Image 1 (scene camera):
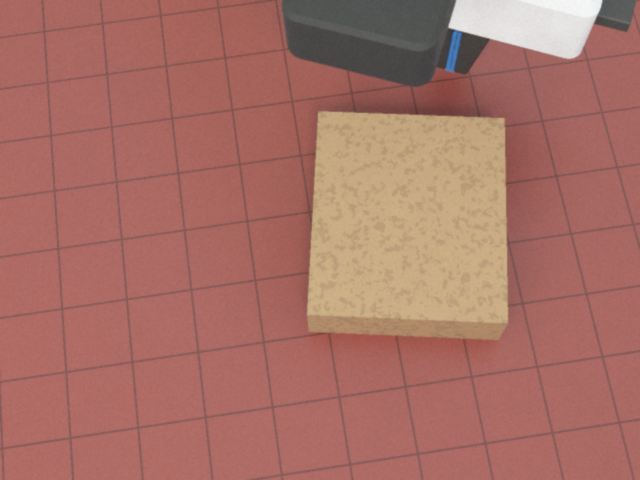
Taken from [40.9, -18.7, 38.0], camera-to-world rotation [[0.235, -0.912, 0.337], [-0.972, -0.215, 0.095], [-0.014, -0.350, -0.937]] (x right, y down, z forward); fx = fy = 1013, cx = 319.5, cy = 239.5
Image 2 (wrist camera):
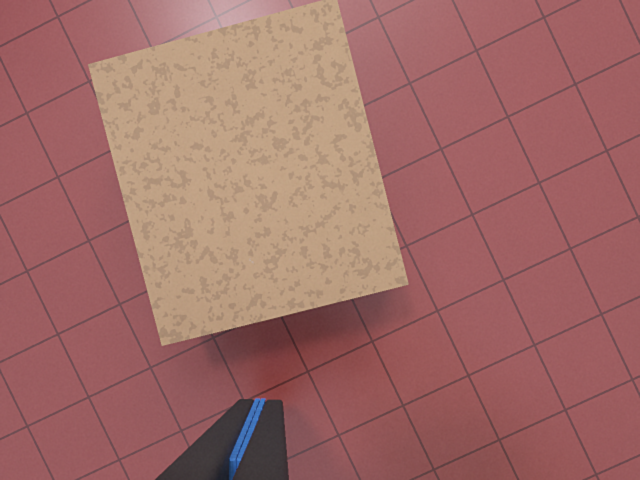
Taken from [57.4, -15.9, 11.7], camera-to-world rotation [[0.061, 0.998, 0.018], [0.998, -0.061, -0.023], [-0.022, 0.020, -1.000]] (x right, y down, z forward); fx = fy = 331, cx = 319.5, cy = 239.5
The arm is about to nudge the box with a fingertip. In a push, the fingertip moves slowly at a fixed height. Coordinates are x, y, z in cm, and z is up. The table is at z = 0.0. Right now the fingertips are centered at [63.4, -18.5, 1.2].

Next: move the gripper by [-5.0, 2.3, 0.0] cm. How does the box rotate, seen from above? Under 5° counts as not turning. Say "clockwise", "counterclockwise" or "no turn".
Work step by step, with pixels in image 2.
The push goes from [260, 422] to [322, 263].
In image 2, it goes mostly up.
The center of mass is at [256, 180].
The push's line passes right of the center of mass.
Pushing up, right of the center of mass, turns it counterclockwise.
Answer: counterclockwise

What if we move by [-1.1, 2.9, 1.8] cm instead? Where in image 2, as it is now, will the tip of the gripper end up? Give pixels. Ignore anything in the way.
[351, 415]

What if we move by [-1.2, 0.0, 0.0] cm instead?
[258, 386]

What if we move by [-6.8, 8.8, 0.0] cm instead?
[527, 192]

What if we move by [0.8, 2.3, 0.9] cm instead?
[333, 462]
